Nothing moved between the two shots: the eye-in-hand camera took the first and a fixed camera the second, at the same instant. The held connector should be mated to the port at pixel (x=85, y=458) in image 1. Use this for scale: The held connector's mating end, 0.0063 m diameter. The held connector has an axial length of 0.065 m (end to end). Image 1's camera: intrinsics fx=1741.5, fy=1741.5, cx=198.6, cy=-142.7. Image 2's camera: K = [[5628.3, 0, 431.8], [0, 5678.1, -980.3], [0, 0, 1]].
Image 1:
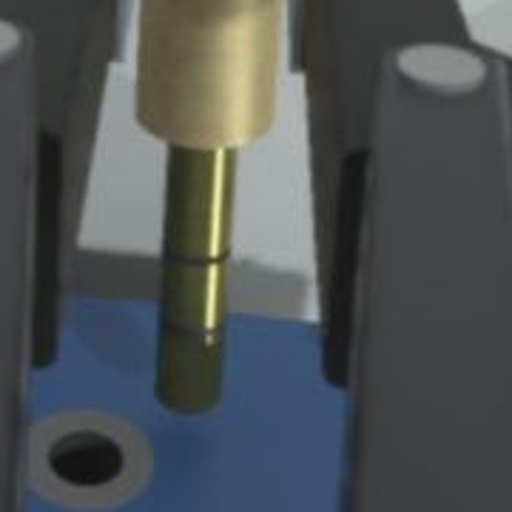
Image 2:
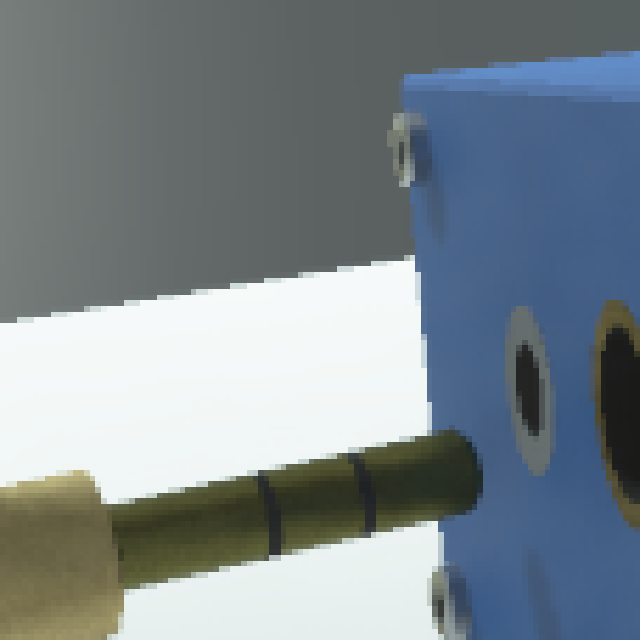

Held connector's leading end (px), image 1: (187, 400)
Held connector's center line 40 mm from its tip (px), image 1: (210, 10)
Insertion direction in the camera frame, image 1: [-0.11, 0.90, 0.41]
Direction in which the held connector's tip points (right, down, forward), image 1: [-0.05, 0.94, 0.34]
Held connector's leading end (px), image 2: (472, 468)
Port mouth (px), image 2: (529, 390)
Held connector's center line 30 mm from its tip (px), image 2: (97, 552)
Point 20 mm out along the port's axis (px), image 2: (271, 420)
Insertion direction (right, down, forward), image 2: [0.96, -0.05, 0.27]
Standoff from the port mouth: 2.6 mm
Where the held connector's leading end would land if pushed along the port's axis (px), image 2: (505, 464)
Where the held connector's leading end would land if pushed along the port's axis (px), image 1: (184, 421)

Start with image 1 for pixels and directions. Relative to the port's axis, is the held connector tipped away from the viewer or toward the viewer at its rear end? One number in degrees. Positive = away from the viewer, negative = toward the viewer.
+5

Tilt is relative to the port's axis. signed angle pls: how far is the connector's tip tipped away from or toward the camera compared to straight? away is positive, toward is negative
-5°

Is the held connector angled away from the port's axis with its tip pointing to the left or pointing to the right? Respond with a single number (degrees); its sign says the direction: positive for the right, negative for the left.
+4

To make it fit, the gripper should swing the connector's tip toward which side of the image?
Left

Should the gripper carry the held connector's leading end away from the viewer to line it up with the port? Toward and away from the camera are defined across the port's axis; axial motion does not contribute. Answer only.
No

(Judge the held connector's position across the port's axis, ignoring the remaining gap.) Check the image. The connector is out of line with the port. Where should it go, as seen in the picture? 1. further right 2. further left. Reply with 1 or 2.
2
